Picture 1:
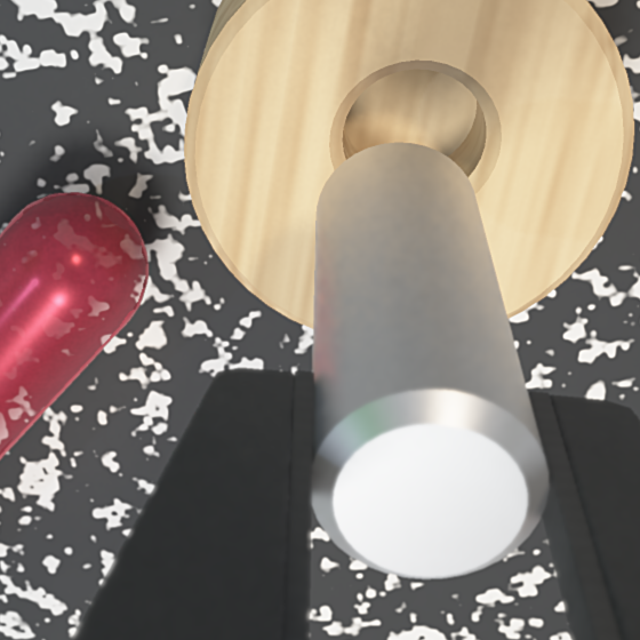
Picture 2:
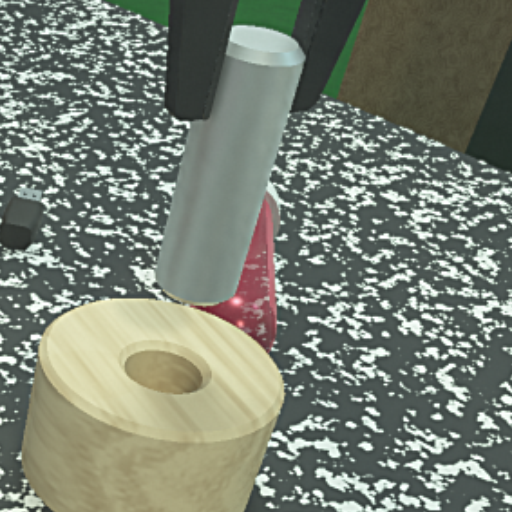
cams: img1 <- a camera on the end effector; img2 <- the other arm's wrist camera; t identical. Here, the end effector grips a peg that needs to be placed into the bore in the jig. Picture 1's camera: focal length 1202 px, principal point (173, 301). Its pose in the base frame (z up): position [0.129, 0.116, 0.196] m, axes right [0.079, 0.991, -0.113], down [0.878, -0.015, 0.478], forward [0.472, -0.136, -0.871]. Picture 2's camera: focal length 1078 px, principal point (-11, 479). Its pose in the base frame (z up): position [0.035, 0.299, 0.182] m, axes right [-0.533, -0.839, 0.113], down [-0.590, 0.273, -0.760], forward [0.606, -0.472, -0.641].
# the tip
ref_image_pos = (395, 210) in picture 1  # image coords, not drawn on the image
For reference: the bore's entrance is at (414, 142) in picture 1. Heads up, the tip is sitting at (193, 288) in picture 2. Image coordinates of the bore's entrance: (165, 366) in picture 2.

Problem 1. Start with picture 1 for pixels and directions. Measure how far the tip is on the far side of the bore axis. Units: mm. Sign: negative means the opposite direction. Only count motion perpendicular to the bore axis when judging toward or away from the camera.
0.3
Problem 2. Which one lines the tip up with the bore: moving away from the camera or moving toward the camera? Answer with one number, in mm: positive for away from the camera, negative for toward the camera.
-0.3
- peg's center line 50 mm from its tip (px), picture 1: (422, 441)
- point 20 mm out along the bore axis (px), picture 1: (424, 200)
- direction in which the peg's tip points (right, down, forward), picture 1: [0.11, -0.48, 0.87]
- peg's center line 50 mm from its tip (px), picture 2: (248, 81)
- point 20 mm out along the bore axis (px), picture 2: (183, 296)
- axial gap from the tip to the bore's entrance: 20.9 mm
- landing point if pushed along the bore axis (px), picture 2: (173, 361)
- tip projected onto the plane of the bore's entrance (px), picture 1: (388, 149)
